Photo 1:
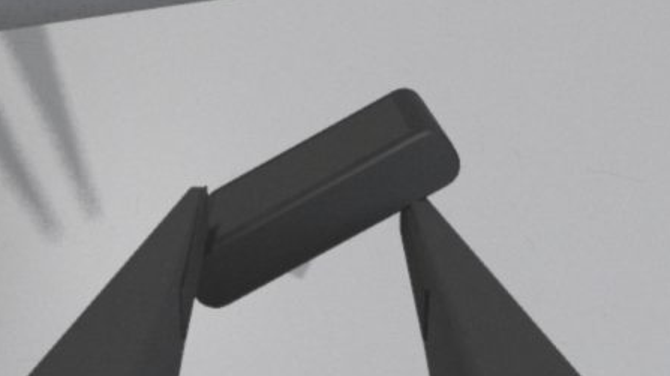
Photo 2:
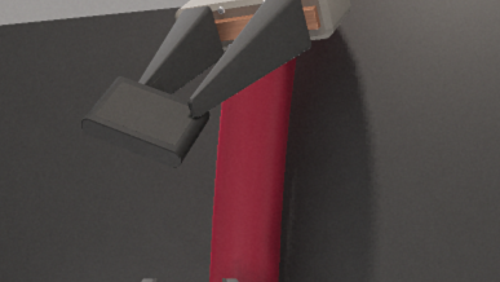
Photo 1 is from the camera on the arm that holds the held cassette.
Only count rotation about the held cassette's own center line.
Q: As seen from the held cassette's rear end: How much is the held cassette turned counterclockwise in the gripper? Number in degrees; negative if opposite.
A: 30
